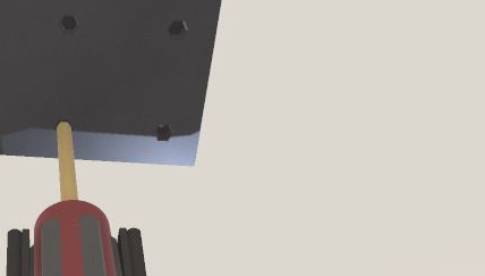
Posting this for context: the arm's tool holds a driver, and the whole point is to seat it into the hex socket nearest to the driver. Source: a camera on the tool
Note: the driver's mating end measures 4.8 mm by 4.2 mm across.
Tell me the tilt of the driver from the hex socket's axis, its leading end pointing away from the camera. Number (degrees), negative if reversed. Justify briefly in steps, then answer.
Leading end at (63, 127)
50 mm back along its center line: (70, 215)
If it were straight, that would be at (53, 187)
The difference has a component of 26.0 px further from the camera
At about 3.43 px/mm, that's 26.0 / 3.43 = 7.6 mm
Its rear end leans asin(7.6 / 50) = 9° that way, so its leading end points nearer to the camera
=> -9
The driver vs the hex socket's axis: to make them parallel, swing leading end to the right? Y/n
Yes
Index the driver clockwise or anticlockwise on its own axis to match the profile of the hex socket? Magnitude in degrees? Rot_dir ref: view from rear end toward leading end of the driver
2 degrees clockwise
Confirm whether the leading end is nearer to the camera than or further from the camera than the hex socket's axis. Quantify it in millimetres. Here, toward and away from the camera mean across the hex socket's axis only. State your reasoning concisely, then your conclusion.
Leading end at (63, 127), hex socket at (63, 127)
Gap along the axis ≈ 2.8 mm
Pushed straight in, it lands at (64, 124)
Its miss has a component of 2.6 px nearer to the camera
Scale that way ≈ 2.86 px/mm
Offset = 2.6 / 2.86 = 0.9 mm
=> 0.9 mm nearer
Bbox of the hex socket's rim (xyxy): [56, 120, 71, 134]
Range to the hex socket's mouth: 20.6 cm
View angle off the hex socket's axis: 18 degrees
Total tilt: 11 degrees
